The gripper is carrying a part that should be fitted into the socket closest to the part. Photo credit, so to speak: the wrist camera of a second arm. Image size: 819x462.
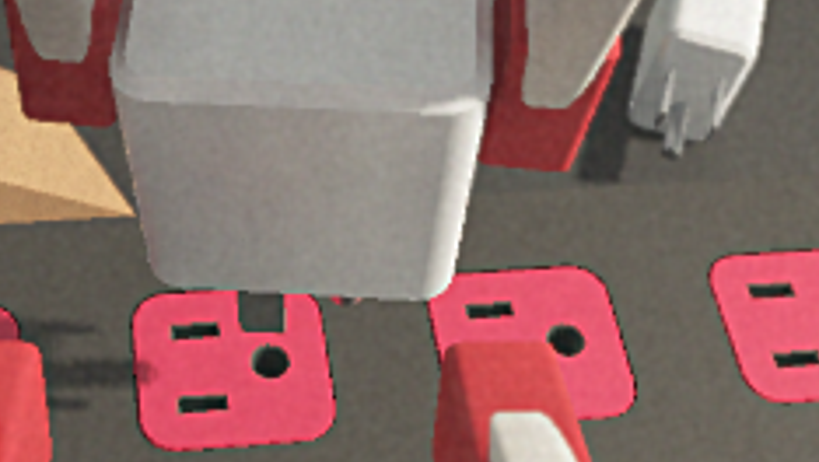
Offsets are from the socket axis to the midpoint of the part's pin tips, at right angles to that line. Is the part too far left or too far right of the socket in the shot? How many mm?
Right, 9.1 mm
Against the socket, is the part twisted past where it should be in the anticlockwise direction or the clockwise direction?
clockwise
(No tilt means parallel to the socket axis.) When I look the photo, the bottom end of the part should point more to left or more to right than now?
left
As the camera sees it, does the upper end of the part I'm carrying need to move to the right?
Yes
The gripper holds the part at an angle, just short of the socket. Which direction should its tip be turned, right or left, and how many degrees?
Left, 5 degrees
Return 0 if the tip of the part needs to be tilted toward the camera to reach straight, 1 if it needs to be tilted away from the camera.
0
